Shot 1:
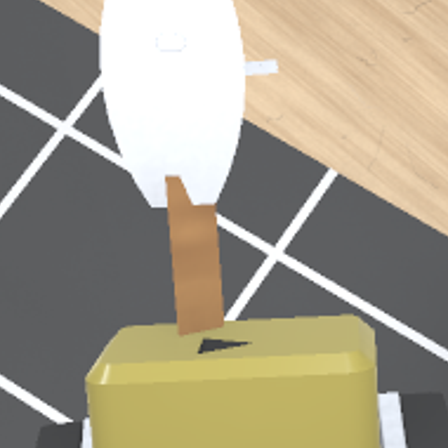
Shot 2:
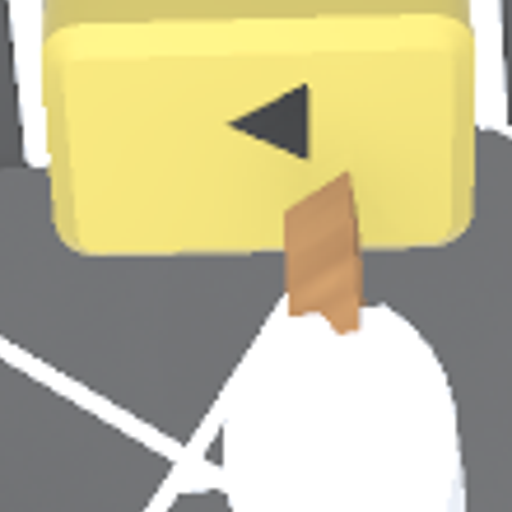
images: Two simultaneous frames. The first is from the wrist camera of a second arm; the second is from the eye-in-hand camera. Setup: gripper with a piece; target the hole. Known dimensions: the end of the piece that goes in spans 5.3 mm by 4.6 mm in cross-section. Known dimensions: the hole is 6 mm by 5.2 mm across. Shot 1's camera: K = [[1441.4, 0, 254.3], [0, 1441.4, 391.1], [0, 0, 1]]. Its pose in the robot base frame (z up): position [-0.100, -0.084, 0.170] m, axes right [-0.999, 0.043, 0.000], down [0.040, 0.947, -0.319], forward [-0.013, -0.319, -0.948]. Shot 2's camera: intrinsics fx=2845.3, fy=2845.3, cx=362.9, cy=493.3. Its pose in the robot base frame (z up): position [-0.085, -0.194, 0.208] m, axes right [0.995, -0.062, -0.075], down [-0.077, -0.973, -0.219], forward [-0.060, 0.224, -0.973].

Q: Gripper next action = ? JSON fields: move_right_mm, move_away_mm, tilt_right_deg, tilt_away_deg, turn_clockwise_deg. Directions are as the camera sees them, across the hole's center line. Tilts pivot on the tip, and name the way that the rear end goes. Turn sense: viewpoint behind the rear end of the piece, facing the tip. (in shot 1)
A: {"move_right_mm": 2.2, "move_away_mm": -6.5, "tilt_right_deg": 0, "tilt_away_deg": 0, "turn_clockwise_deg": 7}
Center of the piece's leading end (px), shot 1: [193, 329]
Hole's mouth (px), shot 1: [218, 345]
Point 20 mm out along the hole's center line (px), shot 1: [201, 130]
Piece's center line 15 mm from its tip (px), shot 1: [181, 176]
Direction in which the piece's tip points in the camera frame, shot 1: [0.07, 0.96, 0.28]
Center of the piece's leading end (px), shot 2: [331, 204]
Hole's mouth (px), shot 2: [281, 123]
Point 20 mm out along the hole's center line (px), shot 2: [287, 326]
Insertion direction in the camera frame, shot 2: [-0.04, -0.67, 0.74]
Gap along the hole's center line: 0.2 mm
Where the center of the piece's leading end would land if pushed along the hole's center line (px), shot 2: [331, 202]
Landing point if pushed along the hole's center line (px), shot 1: [193, 330]
